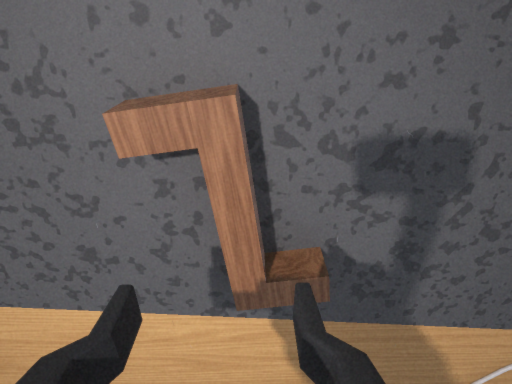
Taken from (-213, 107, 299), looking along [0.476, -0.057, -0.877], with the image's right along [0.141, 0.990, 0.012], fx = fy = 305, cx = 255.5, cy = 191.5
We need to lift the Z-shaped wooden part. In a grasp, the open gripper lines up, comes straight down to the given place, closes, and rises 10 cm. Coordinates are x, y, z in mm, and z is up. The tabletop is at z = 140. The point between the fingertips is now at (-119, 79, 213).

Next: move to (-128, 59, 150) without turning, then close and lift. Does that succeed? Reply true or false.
false

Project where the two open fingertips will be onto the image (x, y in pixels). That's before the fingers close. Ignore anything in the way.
(135, 207) and (244, 206)

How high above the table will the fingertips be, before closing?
10 mm

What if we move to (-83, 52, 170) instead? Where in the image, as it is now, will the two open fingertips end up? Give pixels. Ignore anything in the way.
(138, 291) and (244, 290)

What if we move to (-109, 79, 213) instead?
(146, 321) and (295, 319)

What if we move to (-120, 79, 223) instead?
(128, 321) and (296, 319)

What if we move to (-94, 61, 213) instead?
(117, 347) and (258, 345)
